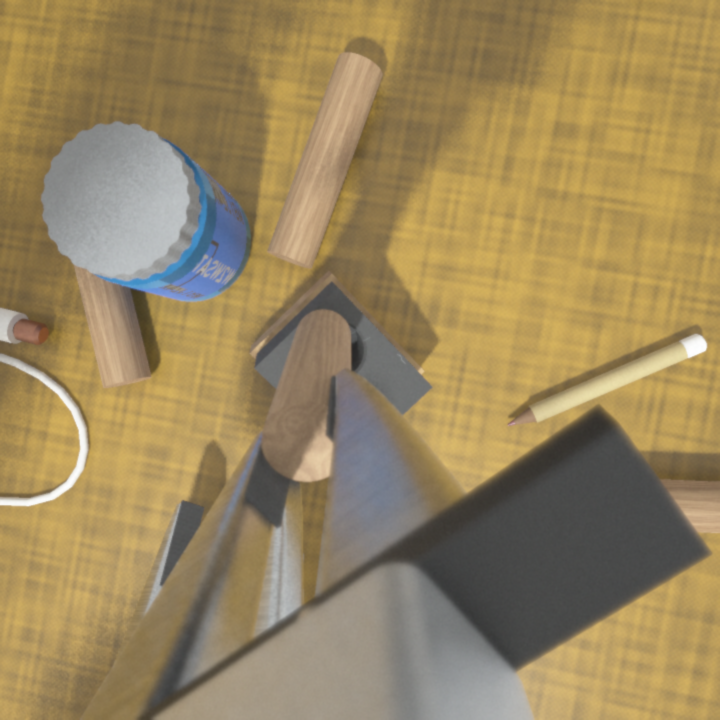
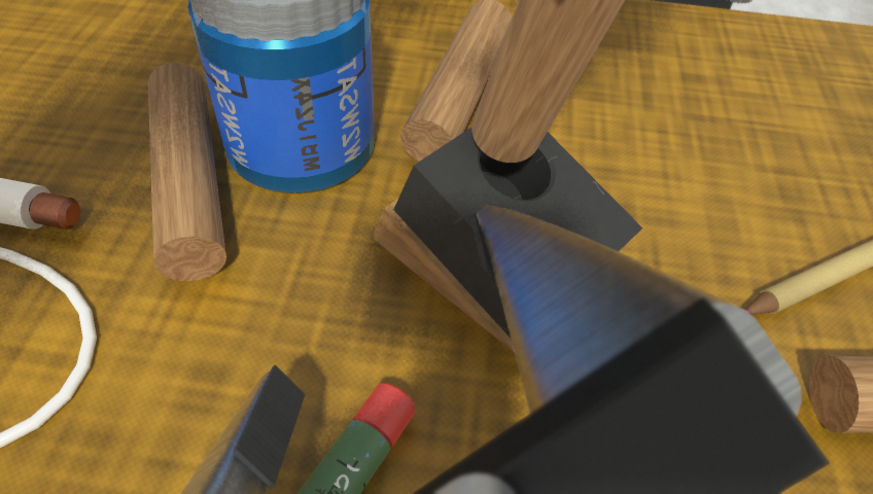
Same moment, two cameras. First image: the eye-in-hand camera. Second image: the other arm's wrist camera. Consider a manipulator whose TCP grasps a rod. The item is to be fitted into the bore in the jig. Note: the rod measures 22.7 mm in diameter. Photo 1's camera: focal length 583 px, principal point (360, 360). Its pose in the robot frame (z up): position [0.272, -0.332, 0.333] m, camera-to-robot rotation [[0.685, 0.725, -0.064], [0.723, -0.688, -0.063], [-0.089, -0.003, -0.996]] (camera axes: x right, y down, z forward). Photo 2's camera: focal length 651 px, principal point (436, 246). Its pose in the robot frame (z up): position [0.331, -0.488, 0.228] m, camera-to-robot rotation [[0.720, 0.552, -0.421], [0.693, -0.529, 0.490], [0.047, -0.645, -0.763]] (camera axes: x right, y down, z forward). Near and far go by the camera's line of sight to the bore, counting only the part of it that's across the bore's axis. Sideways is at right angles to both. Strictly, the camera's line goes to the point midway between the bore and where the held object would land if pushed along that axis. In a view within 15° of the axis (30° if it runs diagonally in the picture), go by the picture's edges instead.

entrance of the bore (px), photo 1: (335, 351)
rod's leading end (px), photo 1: (323, 336)
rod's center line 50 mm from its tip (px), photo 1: (316, 377)
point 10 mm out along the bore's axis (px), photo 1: (338, 356)
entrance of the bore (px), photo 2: (517, 164)
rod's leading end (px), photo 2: (506, 131)
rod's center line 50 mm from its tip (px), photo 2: (557, 25)
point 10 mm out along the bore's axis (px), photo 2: (529, 147)
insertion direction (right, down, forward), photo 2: [-0.28, 0.43, 0.86]
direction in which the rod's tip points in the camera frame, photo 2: [-0.16, 0.37, 0.92]
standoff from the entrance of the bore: 0.6 cm
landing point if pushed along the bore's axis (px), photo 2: (499, 141)
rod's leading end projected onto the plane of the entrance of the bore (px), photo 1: (322, 333)
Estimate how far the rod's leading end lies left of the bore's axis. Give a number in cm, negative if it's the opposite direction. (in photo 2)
+0.9
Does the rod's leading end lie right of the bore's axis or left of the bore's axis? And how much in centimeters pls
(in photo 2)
left, 0.9 cm
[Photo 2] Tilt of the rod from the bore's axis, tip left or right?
right
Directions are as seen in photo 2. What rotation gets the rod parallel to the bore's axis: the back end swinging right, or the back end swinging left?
right
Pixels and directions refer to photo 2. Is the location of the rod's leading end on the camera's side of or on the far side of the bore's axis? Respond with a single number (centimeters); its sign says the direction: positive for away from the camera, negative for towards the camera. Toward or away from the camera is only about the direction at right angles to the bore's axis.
+0.4
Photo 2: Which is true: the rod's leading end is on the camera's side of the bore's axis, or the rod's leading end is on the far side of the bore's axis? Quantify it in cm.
far side, 0.4 cm
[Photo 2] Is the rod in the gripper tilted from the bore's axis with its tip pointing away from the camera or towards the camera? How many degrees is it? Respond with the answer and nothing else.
away, 8 degrees
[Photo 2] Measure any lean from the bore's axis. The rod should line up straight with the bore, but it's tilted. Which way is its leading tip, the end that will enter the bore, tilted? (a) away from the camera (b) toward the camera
a
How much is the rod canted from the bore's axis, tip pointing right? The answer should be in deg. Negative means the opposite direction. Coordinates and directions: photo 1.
+7
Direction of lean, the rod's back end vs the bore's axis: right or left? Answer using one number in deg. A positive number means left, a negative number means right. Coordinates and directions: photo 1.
+7
